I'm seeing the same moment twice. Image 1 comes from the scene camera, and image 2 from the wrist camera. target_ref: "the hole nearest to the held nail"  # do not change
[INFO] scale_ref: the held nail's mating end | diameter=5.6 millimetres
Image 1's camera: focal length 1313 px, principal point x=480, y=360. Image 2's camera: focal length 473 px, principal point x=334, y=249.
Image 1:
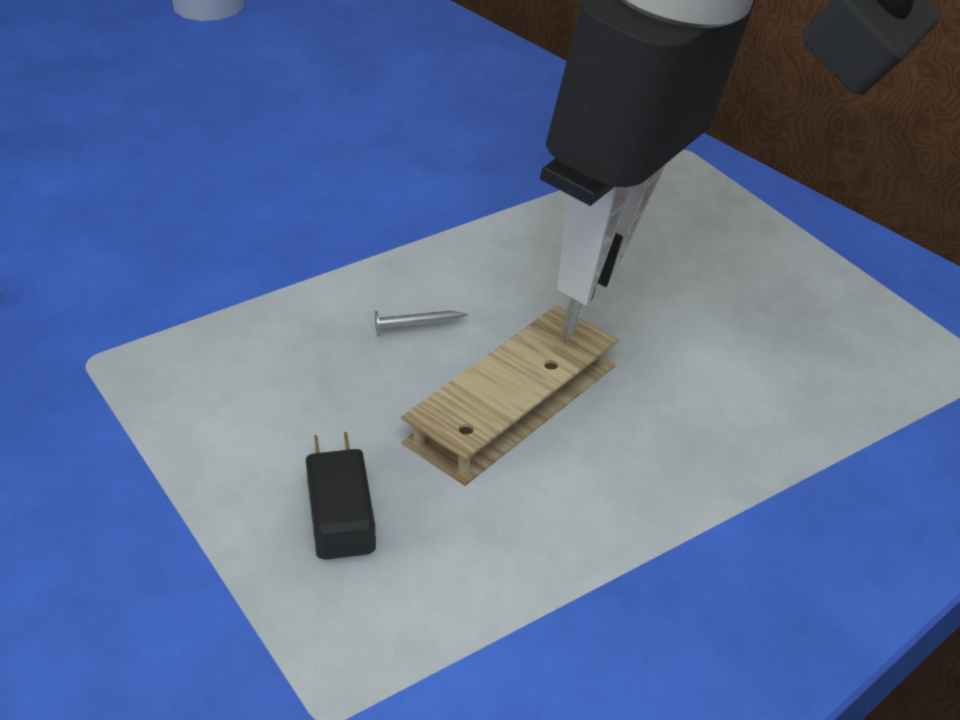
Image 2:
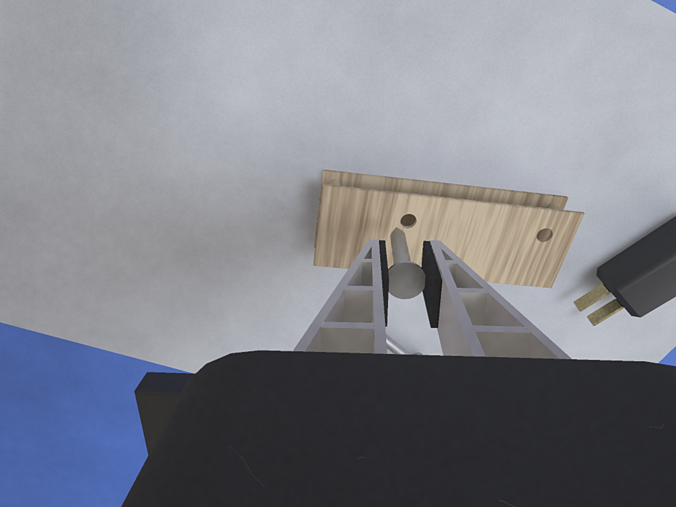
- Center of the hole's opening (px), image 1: x=551, y=364
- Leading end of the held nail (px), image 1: x=563, y=342
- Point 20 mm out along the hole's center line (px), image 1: x=553, y=330
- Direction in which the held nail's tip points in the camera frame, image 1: [-0.18, 0.74, 0.65]
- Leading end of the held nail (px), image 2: x=396, y=228
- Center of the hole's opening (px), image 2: x=408, y=221
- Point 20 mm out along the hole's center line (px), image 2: x=416, y=246
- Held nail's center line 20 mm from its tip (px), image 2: x=399, y=248
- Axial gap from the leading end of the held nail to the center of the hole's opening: 10 mm
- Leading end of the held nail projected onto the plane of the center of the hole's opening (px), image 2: x=393, y=216
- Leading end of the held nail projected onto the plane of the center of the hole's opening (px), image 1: x=562, y=359

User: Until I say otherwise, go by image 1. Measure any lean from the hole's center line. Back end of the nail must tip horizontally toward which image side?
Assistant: Left

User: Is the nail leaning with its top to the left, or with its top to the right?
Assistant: Top to the right

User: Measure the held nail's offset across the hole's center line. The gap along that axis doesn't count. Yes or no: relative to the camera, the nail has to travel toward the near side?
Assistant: Yes

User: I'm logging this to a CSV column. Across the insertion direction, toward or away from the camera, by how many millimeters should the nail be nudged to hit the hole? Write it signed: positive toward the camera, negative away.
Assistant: 4

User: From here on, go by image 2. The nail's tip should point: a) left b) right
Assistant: a
